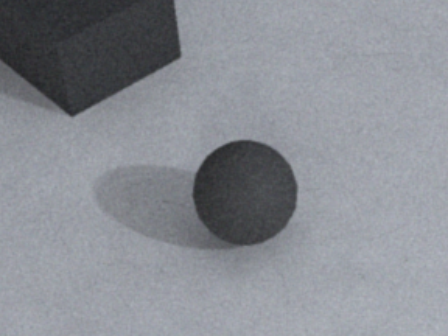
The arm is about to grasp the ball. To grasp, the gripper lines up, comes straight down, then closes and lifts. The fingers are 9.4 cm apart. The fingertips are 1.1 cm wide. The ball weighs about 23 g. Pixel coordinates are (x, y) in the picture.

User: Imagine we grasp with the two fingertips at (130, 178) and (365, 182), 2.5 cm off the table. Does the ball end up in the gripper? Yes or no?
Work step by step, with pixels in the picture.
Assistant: Way in: clear.
The fingers overlap it by 1.7 cm from their tips.
Width at the pads: 3.9 cm
Once gripped, the pads press on it about 10° from head-on.
Weight: about 23 g
Center of mass: (245, 192), 0.3 cm horizontally from the middle of where it's gripped
The pads can hold that.
Answer: Yes
